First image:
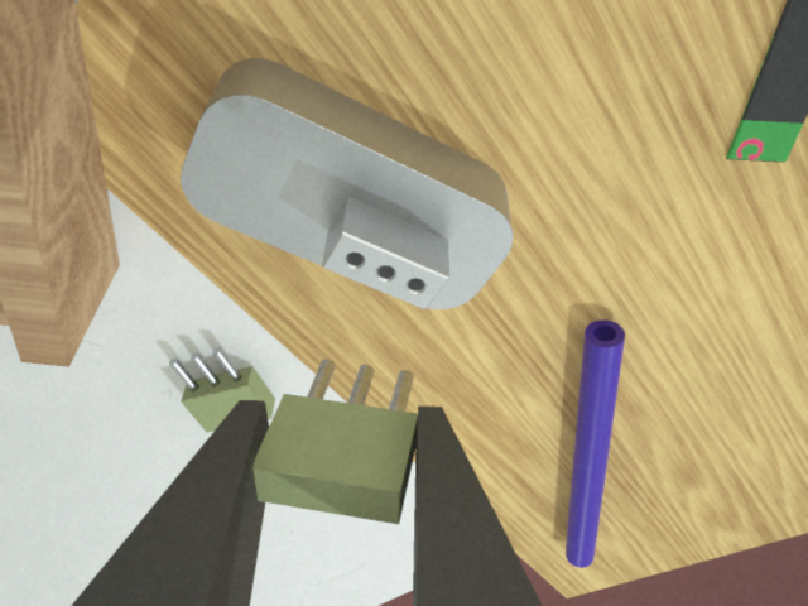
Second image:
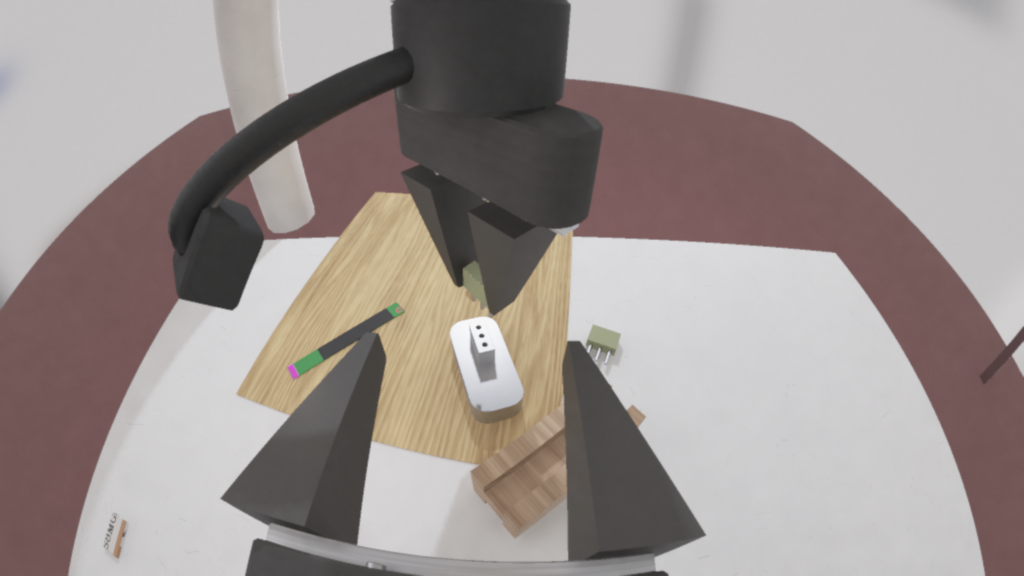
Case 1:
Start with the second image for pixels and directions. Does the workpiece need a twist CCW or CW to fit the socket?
It needs a 27° twist CW.
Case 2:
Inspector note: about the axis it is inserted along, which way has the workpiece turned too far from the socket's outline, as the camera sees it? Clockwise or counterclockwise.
counterclockwise
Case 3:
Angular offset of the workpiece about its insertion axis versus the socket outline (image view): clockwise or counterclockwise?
counterclockwise
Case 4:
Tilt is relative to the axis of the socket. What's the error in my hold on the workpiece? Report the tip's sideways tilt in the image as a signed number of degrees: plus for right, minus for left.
-2°
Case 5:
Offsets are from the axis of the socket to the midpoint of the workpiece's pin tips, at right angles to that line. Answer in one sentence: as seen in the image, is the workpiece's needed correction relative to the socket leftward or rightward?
Its needed correction is leftward.
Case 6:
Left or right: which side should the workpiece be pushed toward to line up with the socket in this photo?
left
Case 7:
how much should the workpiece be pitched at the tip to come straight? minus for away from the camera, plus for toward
+10°
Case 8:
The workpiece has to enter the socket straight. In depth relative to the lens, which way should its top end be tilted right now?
Away from the lens
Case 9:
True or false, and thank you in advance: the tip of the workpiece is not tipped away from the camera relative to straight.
False
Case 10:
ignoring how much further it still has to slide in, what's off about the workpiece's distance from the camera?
it's too close
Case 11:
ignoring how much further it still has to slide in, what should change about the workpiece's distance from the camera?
make it farther
